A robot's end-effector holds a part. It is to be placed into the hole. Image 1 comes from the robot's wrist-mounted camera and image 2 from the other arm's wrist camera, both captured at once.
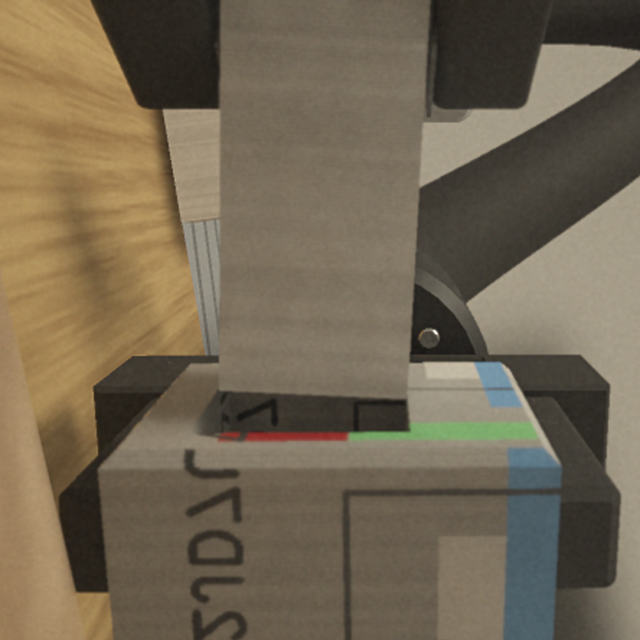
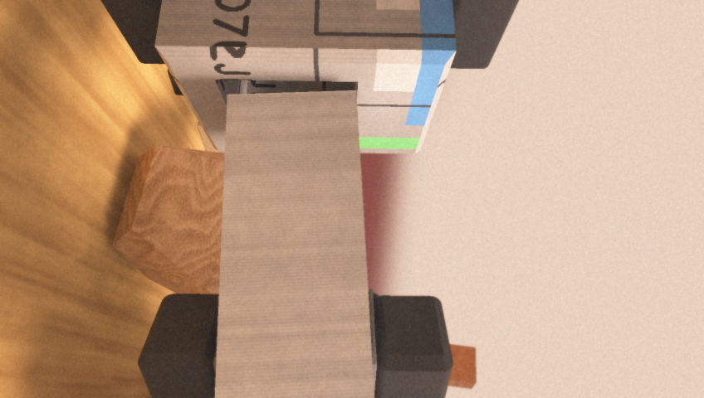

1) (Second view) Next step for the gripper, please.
Swing the part's tail end 3.0 degrees left, pivoting on its tip. Move the part 0.34 cm farther from the camera. Then slide it straight in.
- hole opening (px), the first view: (309, 399)
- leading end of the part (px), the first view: (320, 369)
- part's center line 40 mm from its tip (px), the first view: (329, 84)
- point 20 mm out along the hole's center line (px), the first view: (306, 261)
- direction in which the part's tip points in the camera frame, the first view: [-0.05, 0.97, 0.24]
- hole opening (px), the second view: (293, 115)
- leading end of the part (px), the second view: (297, 123)
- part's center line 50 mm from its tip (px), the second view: (300, 367)
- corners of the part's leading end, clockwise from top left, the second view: (227, 94), (356, 90), (353, 145), (250, 149)
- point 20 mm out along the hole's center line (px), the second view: (289, 199)
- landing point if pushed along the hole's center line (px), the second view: (298, 108)
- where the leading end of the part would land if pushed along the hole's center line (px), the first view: (320, 393)
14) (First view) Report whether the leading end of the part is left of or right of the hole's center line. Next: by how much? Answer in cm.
right, 0.16 cm
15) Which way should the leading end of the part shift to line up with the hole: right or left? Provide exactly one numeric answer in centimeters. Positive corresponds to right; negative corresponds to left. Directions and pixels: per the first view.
-0.16
